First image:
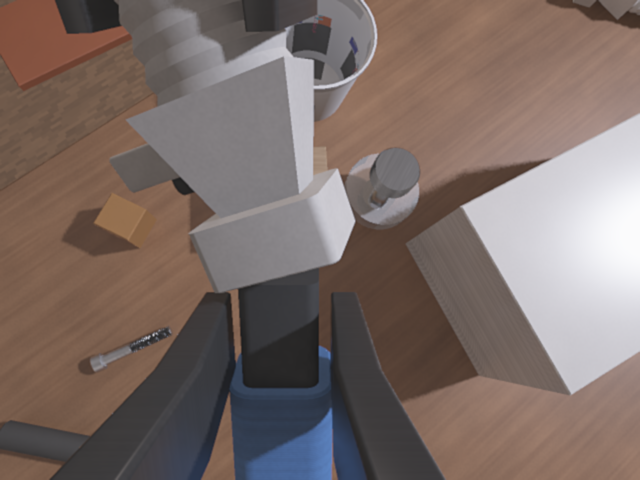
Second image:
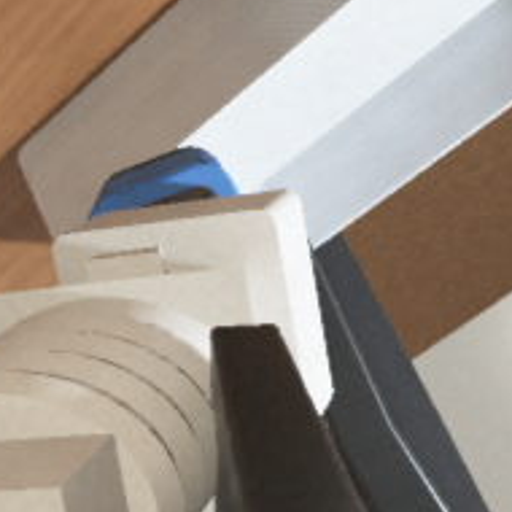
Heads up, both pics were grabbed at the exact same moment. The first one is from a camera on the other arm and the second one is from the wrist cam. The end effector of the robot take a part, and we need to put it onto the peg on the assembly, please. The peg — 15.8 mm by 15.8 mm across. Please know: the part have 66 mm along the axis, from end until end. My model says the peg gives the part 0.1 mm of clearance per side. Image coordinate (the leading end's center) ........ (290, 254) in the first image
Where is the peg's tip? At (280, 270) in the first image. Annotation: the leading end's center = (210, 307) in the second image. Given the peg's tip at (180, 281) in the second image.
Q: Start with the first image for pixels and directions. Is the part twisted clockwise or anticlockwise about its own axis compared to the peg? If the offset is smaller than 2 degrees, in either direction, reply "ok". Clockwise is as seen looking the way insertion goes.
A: clockwise

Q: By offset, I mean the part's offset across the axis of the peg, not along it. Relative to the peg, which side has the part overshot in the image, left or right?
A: Right

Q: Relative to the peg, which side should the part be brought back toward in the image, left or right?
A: Left

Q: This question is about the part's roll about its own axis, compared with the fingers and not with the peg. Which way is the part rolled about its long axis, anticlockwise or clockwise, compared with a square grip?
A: anticlockwise

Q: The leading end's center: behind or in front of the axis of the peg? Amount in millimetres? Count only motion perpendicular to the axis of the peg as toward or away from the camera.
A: in front, 3 mm

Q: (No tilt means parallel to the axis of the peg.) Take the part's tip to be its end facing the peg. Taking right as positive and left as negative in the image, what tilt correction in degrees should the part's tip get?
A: -19°

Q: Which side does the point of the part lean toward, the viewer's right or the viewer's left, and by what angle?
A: The viewer's right, 19°

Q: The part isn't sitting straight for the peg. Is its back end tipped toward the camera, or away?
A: Away

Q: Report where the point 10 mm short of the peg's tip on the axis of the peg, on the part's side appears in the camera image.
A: (279, 223)

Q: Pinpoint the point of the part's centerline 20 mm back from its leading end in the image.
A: (253, 157)

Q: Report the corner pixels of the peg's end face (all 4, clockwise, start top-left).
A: (247, 257), (319, 257), (318, 285), (235, 285)

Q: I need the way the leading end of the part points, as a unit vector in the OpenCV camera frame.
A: [0.33, 0.91, 0.26]

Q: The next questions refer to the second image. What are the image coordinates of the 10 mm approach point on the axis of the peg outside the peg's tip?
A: (181, 295)

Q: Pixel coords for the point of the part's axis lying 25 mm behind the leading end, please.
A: (137, 377)

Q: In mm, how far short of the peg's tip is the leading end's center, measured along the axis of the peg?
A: 4 mm

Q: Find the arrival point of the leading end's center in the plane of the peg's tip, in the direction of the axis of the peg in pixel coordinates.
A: (208, 300)

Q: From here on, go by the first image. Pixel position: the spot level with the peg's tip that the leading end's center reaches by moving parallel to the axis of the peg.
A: (290, 276)

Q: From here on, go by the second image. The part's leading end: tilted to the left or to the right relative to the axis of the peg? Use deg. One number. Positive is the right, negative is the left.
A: 18

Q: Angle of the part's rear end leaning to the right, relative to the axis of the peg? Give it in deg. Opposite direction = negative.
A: -18
